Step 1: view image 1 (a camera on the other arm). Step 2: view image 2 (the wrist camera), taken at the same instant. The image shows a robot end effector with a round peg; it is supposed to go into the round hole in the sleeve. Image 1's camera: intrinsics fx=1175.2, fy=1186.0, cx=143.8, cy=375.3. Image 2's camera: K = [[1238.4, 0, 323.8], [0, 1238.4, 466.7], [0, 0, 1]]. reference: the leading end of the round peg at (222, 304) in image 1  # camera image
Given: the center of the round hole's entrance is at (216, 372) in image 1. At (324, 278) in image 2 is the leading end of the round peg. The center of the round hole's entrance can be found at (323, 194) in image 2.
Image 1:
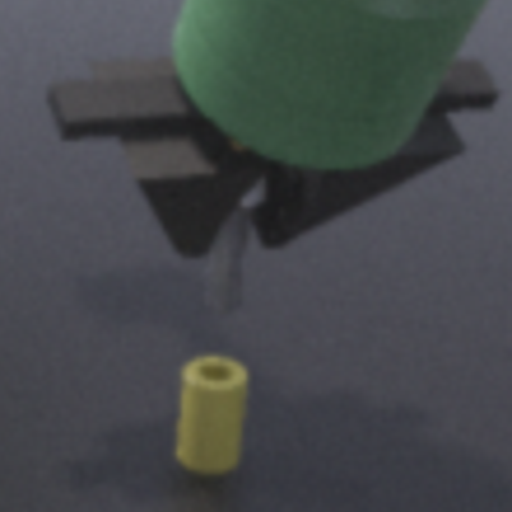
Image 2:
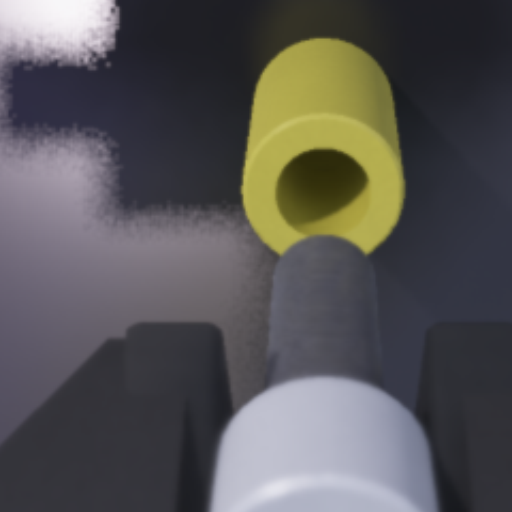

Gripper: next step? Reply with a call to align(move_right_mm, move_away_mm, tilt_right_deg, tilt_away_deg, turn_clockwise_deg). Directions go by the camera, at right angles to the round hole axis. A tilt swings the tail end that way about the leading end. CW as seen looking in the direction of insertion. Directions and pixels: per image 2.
align(-0.1, 0.1, 0, 0, 0)
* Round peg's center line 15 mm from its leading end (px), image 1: (228, 250)
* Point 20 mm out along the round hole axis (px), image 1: (222, 303)
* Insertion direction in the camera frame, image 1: [-0.06, 0.87, 0.49]
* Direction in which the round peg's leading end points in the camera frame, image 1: [-0.06, 0.87, 0.49]
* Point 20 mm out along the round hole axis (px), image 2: (323, 281)
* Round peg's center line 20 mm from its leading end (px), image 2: (324, 395)
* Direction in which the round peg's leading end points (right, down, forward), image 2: [0.00, -0.58, 0.82]
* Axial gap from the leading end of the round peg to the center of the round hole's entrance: 19.6 mm
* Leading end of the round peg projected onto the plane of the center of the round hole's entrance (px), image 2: (324, 193)
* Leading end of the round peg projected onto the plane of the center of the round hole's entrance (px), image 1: (216, 372)
